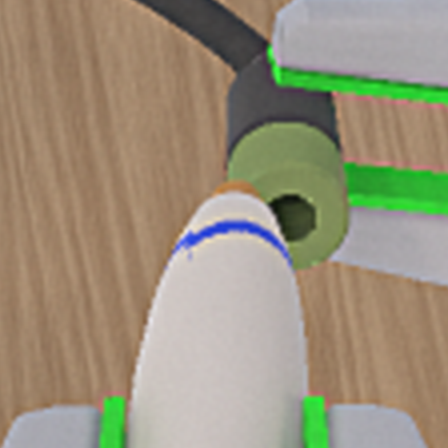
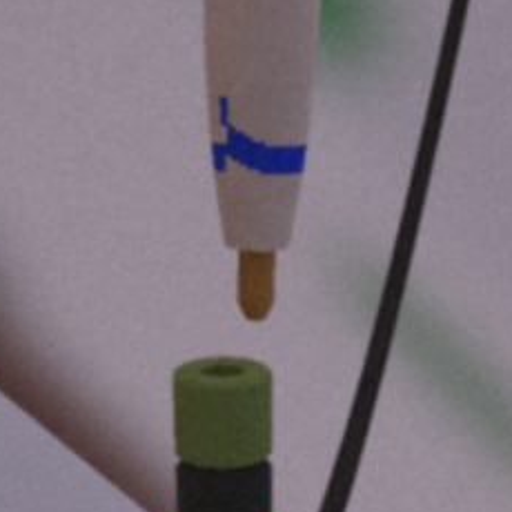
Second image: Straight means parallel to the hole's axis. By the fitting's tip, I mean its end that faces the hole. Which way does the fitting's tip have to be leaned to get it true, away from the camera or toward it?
Away

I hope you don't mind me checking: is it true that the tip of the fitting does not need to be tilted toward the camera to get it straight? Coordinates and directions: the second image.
Yes

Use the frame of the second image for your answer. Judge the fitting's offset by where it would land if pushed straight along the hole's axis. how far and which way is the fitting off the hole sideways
3 mm right

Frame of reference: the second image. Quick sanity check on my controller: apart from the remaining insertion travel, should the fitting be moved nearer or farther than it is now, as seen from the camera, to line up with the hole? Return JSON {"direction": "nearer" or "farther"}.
{"direction": "nearer"}

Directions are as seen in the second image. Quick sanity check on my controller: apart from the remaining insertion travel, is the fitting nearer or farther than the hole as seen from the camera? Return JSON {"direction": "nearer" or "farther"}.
{"direction": "farther"}
